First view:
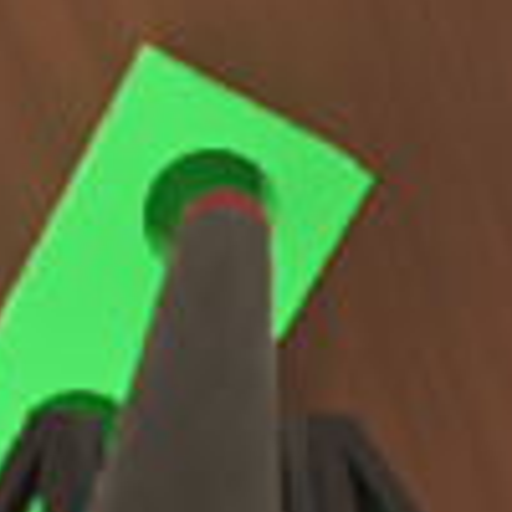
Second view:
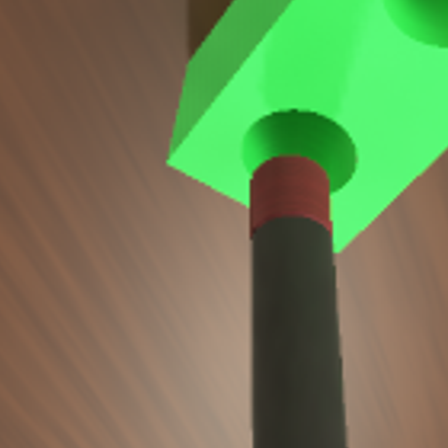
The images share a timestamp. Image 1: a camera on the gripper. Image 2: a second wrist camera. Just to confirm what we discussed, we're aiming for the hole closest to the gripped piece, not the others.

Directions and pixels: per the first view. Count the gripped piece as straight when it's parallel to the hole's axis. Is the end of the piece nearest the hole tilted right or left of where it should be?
right

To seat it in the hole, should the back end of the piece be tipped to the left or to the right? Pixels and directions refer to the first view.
right

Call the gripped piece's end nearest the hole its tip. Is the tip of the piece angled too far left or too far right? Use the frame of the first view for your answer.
Too far right

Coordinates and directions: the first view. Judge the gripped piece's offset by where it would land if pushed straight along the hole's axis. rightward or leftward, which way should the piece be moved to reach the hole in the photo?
leftward

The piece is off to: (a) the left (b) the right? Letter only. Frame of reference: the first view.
b
